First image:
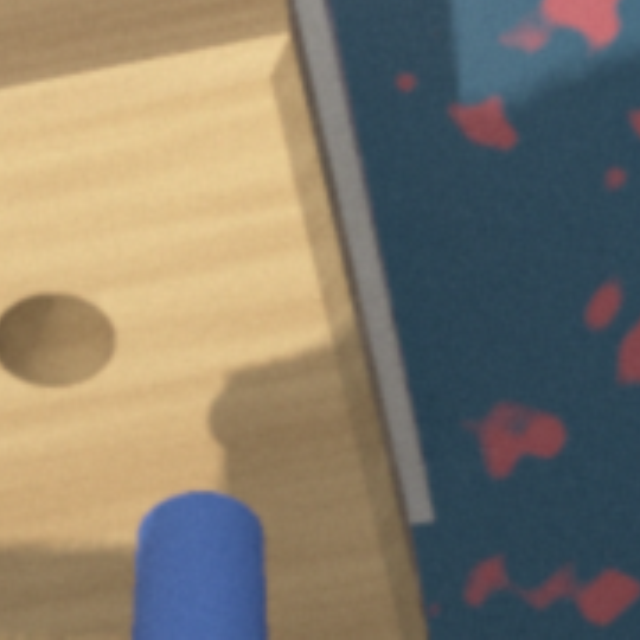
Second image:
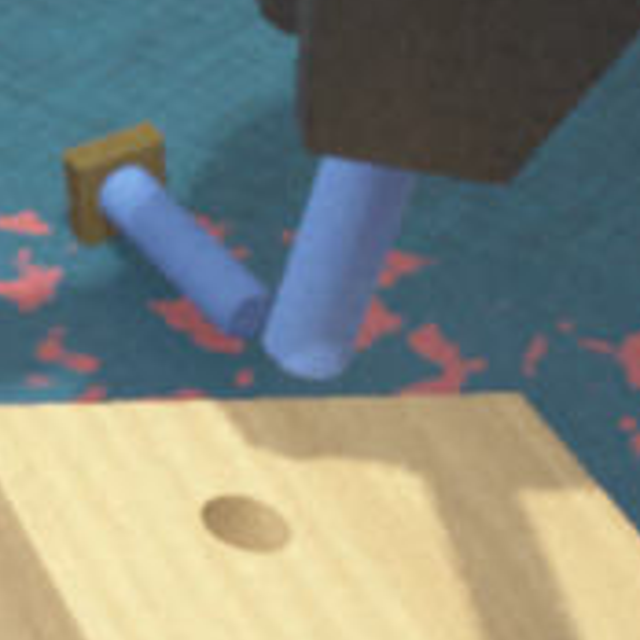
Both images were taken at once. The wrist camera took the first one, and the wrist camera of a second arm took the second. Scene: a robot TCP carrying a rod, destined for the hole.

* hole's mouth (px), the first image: (54, 340)
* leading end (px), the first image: (200, 524)
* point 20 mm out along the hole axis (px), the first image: (32, 593)
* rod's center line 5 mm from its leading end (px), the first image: (200, 592)
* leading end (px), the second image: (303, 359)
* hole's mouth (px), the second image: (246, 523)
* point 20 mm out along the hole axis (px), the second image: (308, 338)
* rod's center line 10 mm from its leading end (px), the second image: (335, 267)
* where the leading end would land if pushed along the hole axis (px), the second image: (268, 462)
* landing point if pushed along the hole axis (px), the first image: (197, 385)
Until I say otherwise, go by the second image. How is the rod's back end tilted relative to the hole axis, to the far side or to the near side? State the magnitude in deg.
near side, 1 degree
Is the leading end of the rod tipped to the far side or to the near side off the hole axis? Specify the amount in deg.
far side, 1 degree
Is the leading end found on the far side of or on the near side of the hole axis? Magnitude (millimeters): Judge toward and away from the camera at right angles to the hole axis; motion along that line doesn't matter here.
far side, 10.8 mm
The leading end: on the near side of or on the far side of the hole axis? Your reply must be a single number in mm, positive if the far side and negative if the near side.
10.8
